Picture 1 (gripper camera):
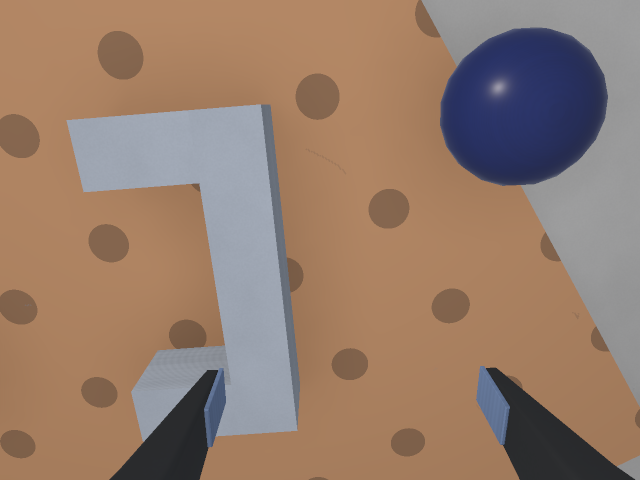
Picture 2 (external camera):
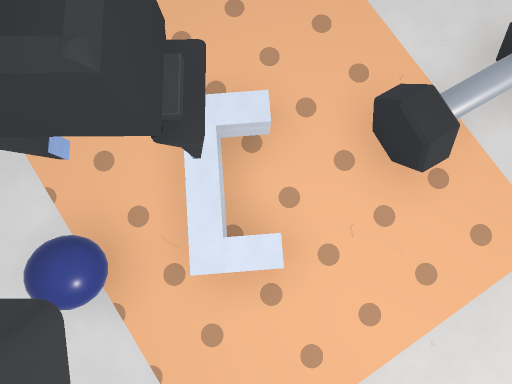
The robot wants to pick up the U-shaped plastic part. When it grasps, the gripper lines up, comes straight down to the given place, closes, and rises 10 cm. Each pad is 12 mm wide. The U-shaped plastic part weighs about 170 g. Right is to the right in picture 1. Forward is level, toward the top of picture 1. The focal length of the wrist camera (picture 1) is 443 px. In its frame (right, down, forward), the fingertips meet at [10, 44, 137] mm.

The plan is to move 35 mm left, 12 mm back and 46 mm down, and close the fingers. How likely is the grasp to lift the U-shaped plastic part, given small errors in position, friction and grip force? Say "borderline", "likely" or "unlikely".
borderline
